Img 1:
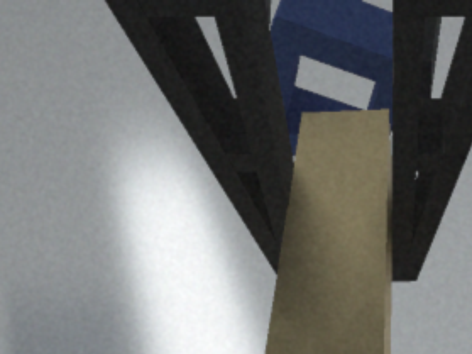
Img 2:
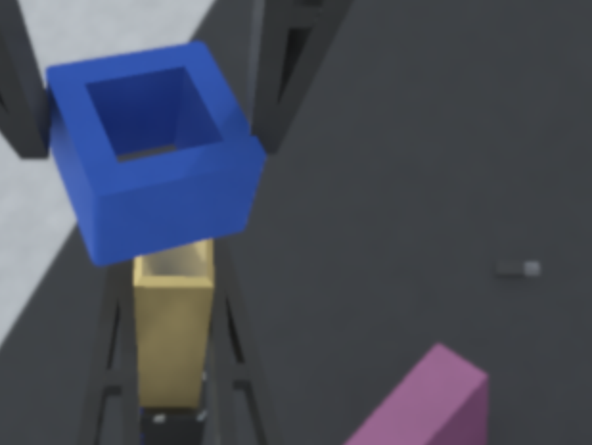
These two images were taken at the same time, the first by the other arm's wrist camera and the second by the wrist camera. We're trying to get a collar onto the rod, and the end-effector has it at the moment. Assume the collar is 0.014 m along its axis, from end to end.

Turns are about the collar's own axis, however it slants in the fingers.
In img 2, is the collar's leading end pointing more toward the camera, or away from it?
Away
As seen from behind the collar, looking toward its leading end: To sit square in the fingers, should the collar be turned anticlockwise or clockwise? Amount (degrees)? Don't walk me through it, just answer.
Clockwise, 20°
